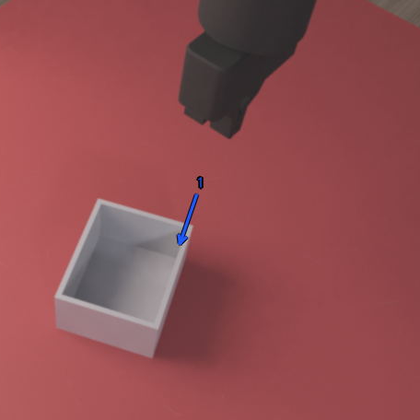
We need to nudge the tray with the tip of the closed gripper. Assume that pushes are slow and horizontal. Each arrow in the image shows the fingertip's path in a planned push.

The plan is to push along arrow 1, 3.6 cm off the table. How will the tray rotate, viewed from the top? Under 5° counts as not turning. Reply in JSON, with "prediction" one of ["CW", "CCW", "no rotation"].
{"prediction": "CW"}

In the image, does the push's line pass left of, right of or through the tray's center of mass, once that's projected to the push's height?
Right of it
